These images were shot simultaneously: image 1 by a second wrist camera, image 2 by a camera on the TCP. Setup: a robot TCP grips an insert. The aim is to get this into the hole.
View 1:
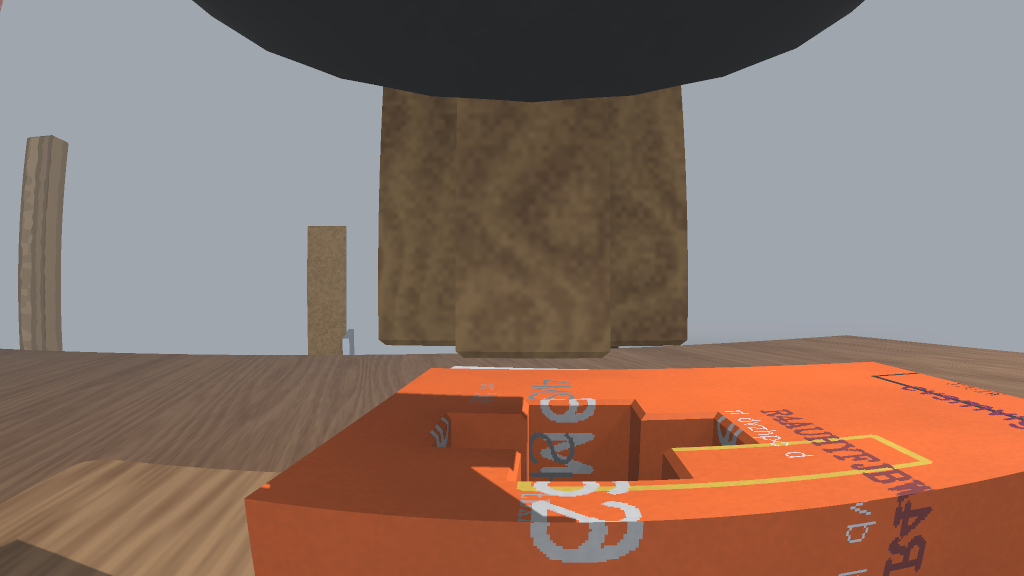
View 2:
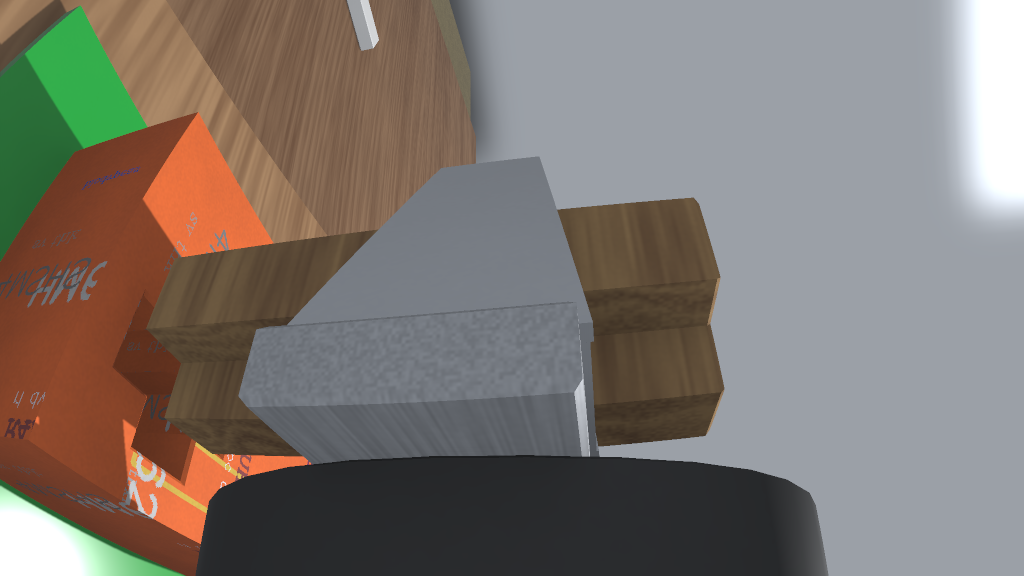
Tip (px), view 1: [532, 340]
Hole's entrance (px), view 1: [588, 429]
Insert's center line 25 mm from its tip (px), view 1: [532, 136]
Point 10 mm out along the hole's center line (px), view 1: [589, 346]
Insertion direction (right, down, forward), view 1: [0.00, 1.00, 0.01]
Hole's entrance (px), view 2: [184, 382]
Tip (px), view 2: [211, 350]
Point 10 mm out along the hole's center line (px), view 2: [224, 381]
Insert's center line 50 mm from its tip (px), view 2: [482, 331]
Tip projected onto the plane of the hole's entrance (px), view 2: [169, 352]
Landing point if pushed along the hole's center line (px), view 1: [532, 424]
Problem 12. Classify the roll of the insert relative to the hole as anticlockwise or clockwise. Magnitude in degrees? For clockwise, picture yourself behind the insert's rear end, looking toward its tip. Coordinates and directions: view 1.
Anticlockwise, 2°
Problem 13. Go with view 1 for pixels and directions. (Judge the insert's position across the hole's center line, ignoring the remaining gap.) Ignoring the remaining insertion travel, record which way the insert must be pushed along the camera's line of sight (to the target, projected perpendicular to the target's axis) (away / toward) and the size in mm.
Toward, 2.4 mm
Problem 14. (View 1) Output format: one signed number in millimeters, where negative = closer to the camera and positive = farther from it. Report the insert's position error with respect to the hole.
2.4
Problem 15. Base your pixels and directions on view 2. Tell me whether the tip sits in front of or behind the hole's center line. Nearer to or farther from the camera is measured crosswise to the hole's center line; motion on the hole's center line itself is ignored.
In front
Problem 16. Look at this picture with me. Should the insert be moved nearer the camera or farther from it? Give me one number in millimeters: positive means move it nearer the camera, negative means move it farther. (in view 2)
-4.1 mm
